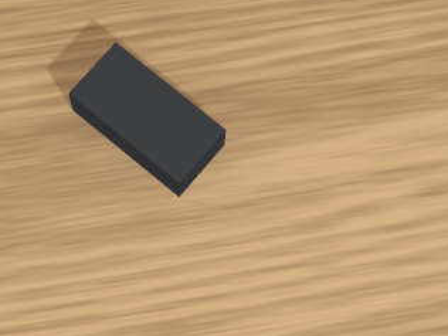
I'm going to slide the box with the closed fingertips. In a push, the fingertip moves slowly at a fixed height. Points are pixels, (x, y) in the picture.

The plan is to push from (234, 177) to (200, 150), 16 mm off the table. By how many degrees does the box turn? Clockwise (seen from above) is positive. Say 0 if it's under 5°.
0
